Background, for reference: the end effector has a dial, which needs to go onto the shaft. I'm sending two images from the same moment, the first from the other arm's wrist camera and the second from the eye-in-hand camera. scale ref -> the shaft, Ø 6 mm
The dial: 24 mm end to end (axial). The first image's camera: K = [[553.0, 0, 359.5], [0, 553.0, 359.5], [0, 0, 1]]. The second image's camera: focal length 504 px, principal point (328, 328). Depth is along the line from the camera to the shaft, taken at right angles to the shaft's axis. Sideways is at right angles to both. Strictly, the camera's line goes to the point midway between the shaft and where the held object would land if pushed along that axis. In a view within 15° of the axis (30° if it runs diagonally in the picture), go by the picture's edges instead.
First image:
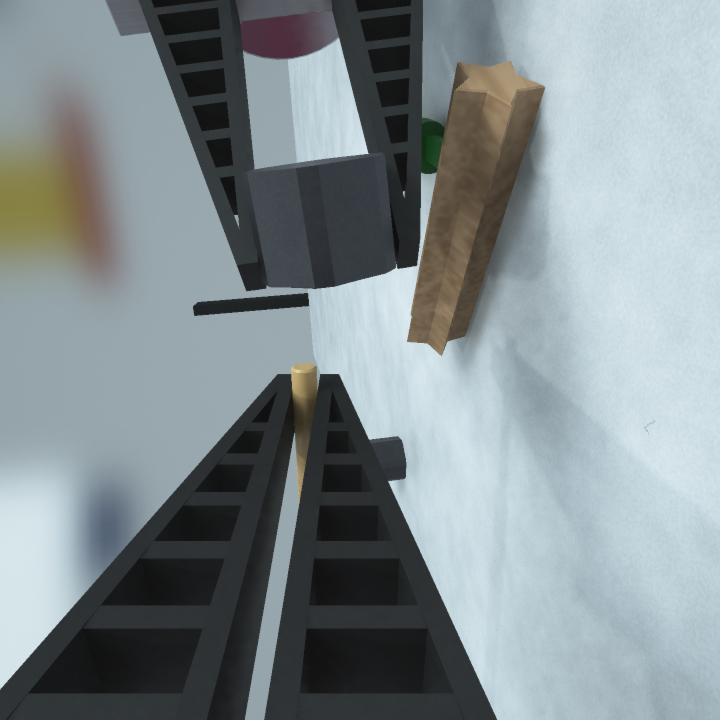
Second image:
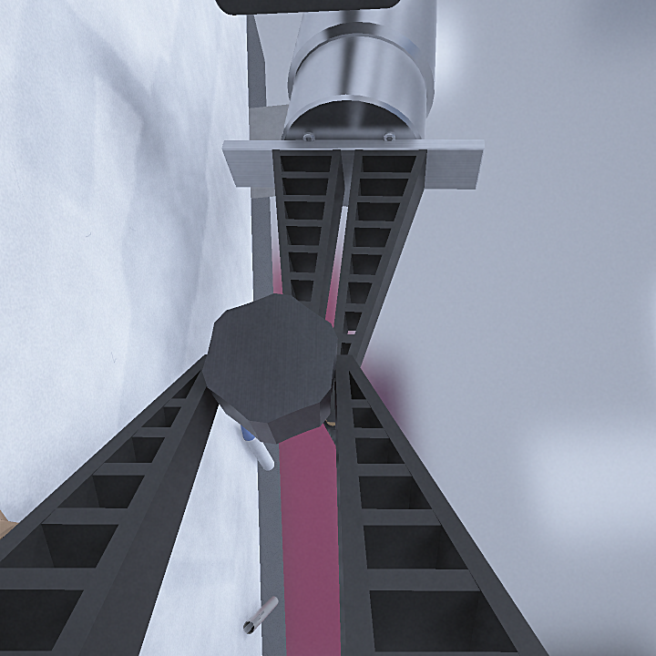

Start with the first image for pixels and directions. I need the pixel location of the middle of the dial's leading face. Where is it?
(330, 270)
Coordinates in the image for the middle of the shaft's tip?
(303, 366)
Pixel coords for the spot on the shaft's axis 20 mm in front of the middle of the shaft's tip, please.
(299, 281)
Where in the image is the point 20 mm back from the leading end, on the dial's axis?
(317, 180)
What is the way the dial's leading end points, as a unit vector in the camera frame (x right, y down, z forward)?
[0.12, 0.92, 0.37]
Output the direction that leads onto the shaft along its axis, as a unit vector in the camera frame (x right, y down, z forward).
[0.01, 0.94, 0.34]
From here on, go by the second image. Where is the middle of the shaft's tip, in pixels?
(315, 380)
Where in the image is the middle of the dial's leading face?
(279, 385)
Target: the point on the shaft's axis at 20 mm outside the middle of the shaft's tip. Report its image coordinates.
(306, 359)
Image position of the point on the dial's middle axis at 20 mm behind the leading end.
(272, 360)
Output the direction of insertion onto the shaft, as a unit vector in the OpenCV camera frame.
[0.11, 0.39, 0.92]
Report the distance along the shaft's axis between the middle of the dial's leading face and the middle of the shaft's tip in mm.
20.8 mm
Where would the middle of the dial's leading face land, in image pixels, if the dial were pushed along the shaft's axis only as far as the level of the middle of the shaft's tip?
(292, 404)
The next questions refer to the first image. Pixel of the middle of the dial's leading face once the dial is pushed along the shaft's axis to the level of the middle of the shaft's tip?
(333, 354)
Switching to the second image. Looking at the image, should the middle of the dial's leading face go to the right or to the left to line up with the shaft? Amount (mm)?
Right, 10.1 mm
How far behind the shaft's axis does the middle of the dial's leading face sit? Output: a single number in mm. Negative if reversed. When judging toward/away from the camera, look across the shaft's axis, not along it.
-3.0
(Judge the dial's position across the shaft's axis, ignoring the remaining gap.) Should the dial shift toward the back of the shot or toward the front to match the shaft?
Toward the back
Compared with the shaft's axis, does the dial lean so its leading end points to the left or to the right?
Left
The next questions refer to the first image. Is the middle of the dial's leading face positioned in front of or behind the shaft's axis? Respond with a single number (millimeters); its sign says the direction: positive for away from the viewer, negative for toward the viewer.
7.7
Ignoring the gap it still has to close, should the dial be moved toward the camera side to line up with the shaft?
Yes
